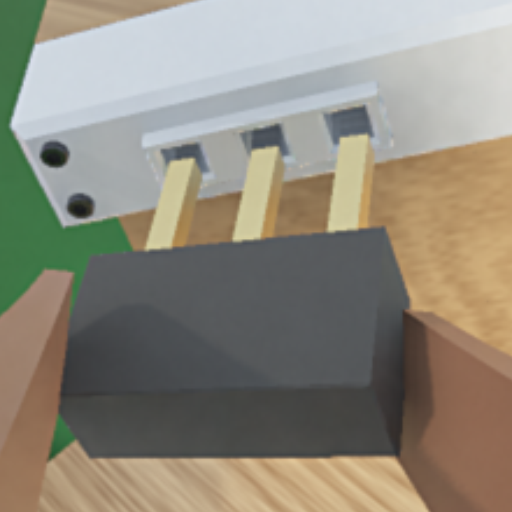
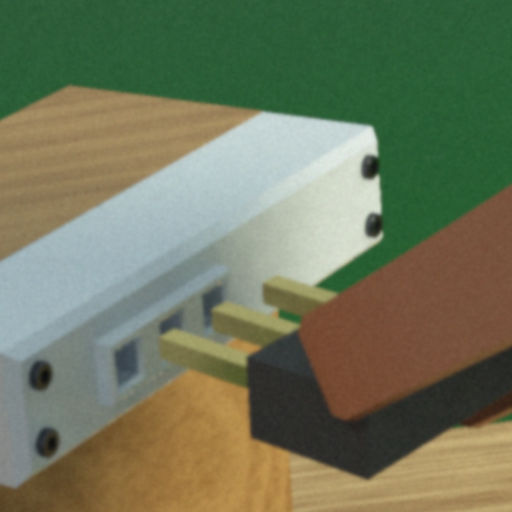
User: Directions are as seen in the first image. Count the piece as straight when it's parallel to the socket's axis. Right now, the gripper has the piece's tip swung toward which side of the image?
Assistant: Right

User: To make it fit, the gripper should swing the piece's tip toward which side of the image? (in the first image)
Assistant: Left

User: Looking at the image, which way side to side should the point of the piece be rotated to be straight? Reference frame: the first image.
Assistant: Left

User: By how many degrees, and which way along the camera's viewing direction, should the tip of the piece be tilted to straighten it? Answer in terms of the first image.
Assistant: 5° away from the camera

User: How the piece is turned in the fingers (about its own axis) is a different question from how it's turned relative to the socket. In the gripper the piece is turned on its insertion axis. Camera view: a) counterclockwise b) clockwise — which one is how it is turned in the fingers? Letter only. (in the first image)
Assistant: a

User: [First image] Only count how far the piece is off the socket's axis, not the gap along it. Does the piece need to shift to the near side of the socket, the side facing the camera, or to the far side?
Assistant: far

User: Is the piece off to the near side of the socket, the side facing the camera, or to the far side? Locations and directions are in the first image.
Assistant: near
